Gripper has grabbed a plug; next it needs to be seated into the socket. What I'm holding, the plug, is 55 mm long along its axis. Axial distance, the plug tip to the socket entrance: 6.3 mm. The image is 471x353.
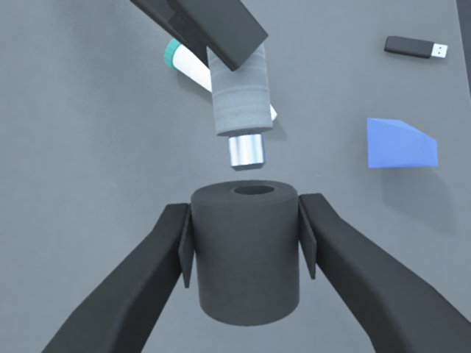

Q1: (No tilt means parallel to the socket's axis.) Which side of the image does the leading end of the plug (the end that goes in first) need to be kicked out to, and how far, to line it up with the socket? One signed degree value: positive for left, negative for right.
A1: 4°

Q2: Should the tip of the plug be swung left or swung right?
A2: It should be swung left.

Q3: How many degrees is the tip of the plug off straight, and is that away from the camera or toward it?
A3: 10°, toward the camera

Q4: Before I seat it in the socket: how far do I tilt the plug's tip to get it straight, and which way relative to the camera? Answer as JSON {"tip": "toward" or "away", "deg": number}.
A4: {"tip": "away", "deg": 10}

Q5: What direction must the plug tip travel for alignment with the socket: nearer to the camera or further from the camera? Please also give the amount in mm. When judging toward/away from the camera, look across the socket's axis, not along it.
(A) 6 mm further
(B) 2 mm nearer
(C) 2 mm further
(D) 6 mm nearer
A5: D

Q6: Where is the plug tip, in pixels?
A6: (249, 169)

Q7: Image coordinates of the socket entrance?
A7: (254, 189)

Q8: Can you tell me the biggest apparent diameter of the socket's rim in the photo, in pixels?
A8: 41

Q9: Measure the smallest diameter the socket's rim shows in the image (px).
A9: 9

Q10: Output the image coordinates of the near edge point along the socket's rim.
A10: (254, 194)

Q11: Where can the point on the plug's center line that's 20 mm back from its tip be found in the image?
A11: (242, 115)

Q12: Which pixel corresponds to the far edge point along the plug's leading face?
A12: (249, 169)

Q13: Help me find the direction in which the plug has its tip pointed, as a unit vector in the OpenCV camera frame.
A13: [0.11, 0.99, 0.01]

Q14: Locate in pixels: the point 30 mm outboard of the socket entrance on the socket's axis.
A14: (250, 103)

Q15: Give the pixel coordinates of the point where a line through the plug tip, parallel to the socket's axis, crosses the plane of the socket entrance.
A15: (249, 186)
